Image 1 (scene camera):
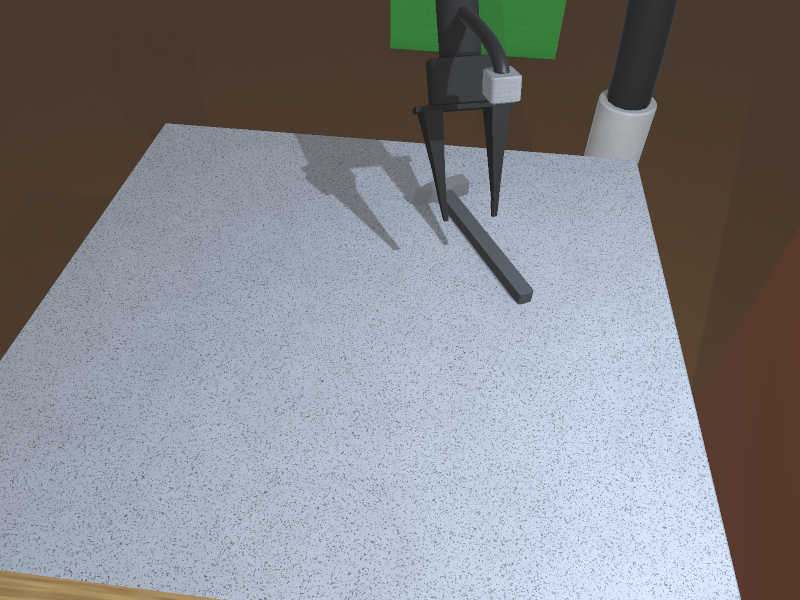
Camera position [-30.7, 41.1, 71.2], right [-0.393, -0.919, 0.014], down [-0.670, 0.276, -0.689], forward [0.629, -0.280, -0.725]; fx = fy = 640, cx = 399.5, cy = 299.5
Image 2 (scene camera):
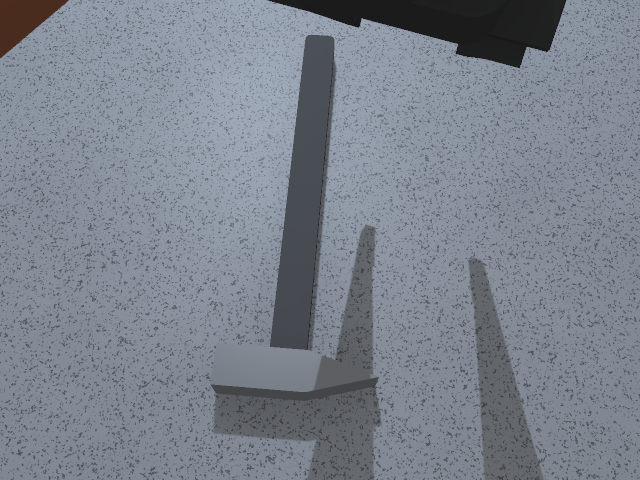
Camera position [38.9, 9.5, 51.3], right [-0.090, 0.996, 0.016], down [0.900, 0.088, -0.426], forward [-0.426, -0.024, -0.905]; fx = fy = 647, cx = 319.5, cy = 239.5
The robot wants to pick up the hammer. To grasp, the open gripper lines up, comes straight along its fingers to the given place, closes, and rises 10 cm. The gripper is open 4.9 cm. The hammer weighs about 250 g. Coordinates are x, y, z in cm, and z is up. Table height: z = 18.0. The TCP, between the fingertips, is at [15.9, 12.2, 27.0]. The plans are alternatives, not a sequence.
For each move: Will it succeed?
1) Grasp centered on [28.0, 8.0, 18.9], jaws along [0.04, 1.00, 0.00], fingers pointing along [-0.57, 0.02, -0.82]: Yes
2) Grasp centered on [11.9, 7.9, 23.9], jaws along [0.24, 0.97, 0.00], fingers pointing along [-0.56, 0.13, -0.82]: No
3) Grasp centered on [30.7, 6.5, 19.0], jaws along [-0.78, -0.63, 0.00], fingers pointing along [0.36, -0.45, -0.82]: No
